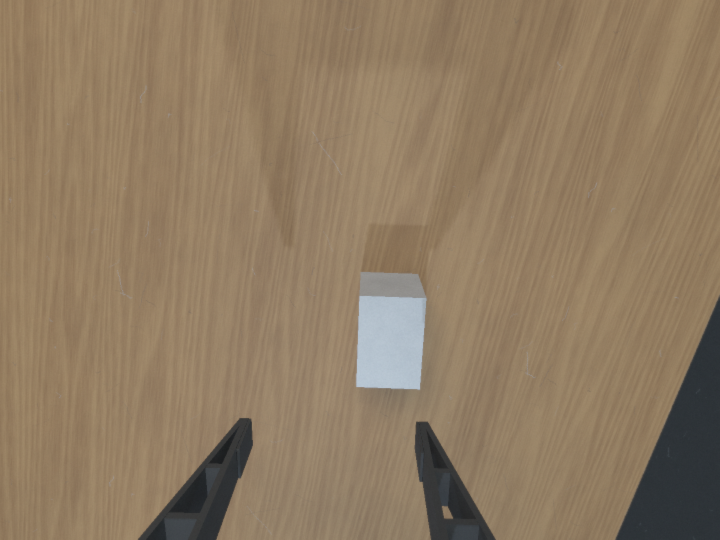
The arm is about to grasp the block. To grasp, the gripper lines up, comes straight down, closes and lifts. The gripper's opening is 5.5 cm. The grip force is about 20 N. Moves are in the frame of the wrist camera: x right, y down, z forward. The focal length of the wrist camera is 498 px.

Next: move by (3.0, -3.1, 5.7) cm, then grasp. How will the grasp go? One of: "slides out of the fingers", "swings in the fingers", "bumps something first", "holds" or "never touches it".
holds

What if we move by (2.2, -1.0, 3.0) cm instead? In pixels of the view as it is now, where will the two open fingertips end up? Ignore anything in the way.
(323, 382) and (461, 385)

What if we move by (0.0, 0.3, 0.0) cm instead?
(252, 440) and (415, 444)

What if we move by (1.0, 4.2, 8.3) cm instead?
(308, 461) and (417, 464)

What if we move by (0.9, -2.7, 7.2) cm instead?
(302, 327) and (416, 329)

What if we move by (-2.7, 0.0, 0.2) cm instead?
(173, 429) and (334, 433)

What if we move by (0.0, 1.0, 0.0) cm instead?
(252, 462) and (415, 465)

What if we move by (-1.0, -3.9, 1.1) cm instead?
(231, 313) and (383, 316)
